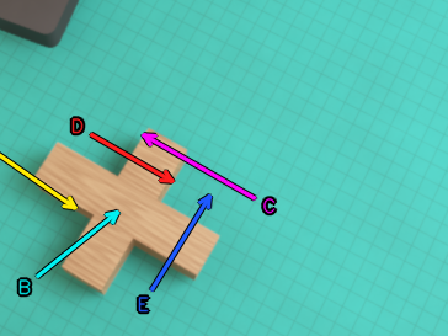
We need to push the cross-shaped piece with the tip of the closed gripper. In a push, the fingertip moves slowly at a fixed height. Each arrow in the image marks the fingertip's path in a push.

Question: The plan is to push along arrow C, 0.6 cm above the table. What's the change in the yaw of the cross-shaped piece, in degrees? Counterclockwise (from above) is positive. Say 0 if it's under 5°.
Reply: 36
